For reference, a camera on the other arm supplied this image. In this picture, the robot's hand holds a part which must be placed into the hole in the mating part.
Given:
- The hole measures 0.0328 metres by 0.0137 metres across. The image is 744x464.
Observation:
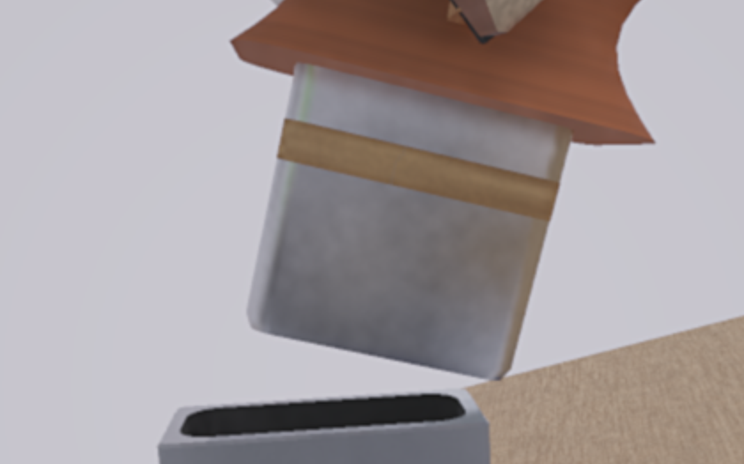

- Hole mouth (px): (323, 414)
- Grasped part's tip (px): (375, 348)
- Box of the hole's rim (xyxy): [181, 393, 465, 437]
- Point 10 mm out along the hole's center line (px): (317, 330)
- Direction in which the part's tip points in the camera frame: [-0.22, 0.95, 0.21]
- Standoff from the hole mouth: 7.5 mm
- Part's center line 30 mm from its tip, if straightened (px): (360, 77)
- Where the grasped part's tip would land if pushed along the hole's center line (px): (378, 411)

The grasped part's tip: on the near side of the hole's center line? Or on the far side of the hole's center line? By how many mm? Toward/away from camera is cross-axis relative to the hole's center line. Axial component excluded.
Near side, 0.3 mm

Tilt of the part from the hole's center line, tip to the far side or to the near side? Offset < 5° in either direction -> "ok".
ok

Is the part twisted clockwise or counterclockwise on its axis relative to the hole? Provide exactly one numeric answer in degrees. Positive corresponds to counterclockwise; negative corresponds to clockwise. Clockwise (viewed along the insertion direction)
+1.1

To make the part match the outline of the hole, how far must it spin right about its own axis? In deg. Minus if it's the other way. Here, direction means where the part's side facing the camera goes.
-1.1

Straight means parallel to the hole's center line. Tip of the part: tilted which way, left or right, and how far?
15.9° to the left

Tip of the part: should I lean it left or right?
Right.

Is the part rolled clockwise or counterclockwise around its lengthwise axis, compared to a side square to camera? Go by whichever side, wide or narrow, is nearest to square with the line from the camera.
Counterclockwise
